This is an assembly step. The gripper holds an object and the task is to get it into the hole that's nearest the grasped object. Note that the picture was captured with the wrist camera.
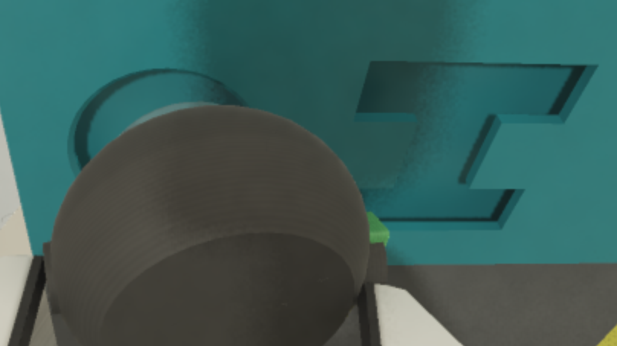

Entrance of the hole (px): [166, 155]
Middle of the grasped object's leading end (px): [185, 173]
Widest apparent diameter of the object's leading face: 166 px
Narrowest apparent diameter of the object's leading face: 126 px
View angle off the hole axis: 40°
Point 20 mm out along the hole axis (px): [170, 241]
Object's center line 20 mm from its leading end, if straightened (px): [191, 267]
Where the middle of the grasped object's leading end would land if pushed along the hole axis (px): [183, 142]
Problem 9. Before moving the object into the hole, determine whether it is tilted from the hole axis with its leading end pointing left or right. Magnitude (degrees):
Left, 9°
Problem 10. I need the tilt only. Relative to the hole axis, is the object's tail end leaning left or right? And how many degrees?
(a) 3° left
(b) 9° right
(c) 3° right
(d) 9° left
b
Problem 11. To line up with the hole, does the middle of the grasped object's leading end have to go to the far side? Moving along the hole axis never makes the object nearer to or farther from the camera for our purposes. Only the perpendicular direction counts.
Yes
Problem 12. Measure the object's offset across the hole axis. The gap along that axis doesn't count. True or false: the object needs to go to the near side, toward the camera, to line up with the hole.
False
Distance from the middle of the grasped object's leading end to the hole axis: 4.0 mm
